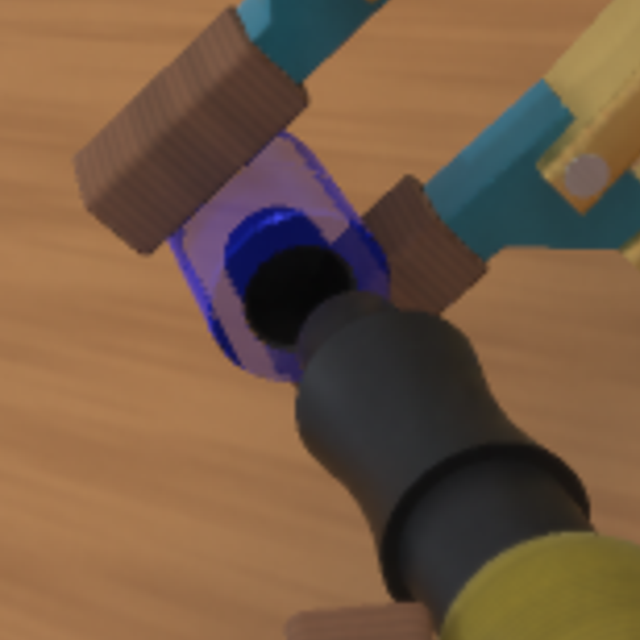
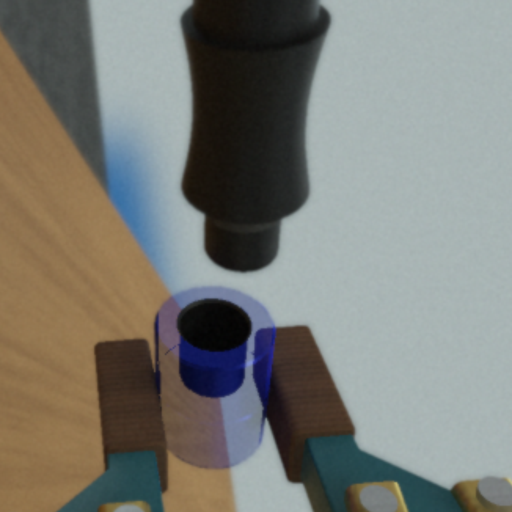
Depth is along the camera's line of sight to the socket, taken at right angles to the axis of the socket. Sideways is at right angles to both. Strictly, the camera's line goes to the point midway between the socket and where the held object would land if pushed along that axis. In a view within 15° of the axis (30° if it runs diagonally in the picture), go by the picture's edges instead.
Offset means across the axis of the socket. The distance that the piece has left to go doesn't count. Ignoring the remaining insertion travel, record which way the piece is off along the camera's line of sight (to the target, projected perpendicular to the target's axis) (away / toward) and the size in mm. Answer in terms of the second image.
Toward, 1.9 mm
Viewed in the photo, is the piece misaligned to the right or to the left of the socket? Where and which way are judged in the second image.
Right
